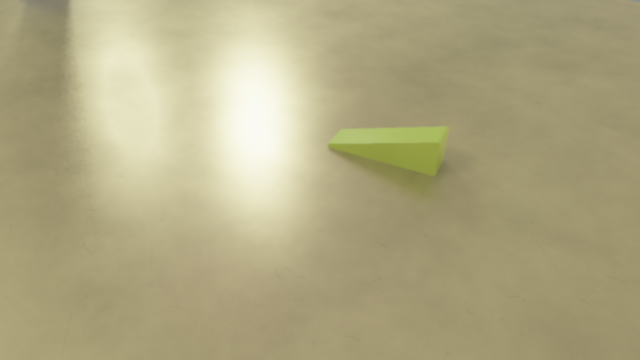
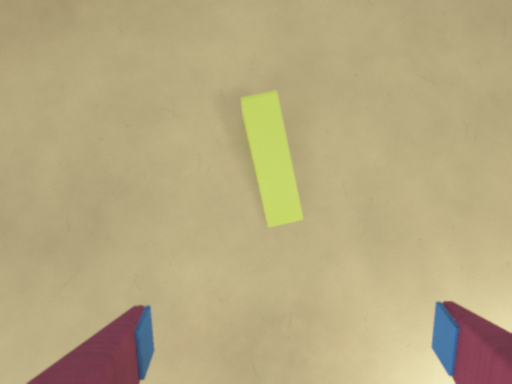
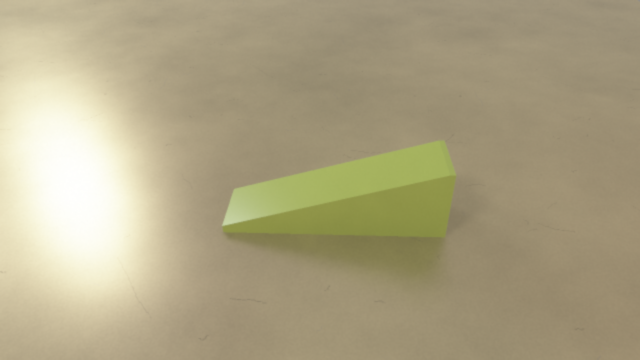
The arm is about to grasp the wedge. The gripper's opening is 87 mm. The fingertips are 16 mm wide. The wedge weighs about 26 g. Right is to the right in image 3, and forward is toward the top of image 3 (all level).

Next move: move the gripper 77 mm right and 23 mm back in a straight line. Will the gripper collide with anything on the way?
No
